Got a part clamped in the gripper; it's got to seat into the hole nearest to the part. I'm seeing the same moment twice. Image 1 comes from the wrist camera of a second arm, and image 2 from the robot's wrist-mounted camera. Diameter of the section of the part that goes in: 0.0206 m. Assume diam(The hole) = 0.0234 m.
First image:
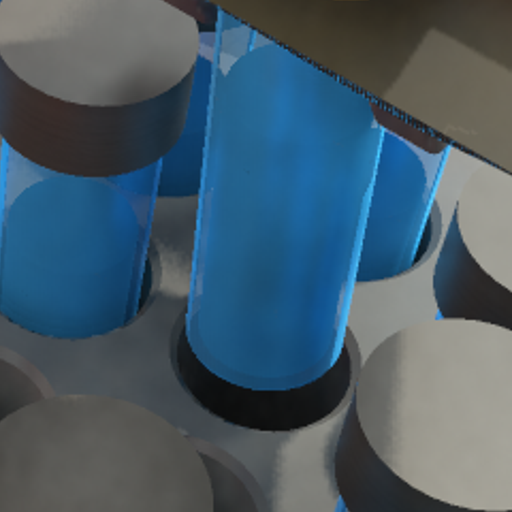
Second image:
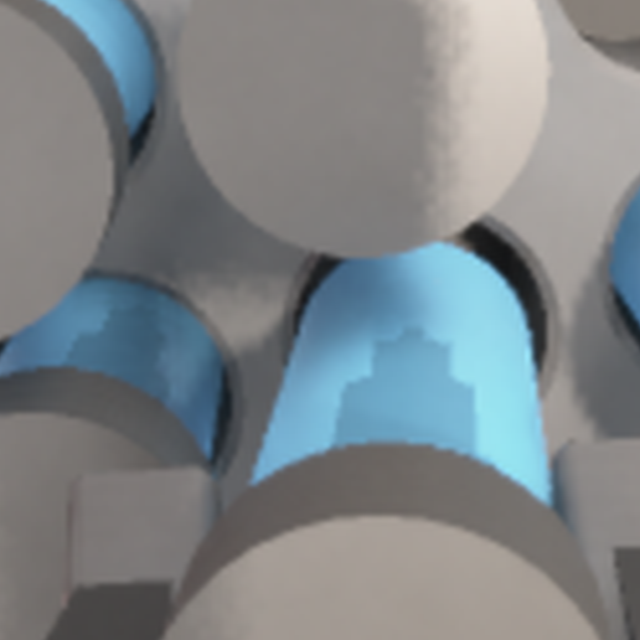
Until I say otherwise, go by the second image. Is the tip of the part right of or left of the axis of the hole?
left
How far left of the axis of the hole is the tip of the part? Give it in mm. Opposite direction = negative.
0.8
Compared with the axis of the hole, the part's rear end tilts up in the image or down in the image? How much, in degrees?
0°
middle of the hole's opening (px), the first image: [265, 354]
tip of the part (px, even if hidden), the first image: [263, 335]
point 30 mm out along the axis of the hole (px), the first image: [304, 202]
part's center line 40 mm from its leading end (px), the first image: [297, 108]
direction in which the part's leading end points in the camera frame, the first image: [0.00, 0.64, 0.77]
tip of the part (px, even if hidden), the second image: [414, 349]
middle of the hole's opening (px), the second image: [421, 337]
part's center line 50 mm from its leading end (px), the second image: [397, 553]
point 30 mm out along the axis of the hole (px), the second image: [442, 436]
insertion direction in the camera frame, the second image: [-0.05, -0.19, 0.98]
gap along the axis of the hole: 3.6 mm
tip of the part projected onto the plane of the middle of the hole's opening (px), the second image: [412, 339]
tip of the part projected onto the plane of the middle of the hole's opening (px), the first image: [259, 352]
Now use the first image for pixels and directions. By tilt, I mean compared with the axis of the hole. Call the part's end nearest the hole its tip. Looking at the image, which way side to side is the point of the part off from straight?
Right
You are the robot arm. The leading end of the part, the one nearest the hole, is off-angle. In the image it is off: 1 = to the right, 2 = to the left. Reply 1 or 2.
1
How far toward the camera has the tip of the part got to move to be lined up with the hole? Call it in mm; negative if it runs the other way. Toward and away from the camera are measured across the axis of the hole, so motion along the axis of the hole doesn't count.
0.2
